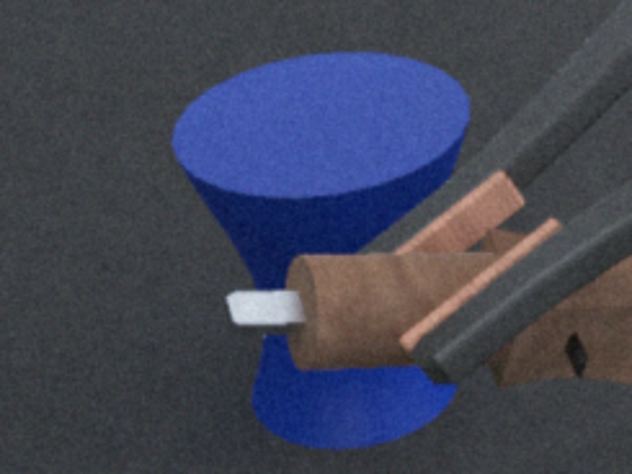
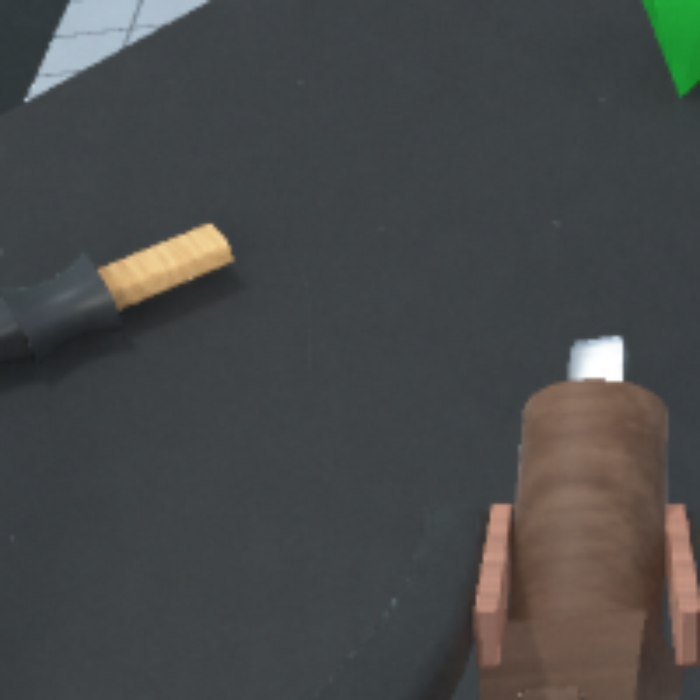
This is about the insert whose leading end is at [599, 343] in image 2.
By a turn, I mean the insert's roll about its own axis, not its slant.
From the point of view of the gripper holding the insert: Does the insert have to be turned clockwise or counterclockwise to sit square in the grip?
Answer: Clockwise

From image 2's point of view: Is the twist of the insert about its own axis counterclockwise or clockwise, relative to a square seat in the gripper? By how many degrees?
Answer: Counterclockwise, 18°

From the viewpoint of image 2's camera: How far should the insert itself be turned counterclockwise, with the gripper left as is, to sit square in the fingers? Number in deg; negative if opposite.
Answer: -18
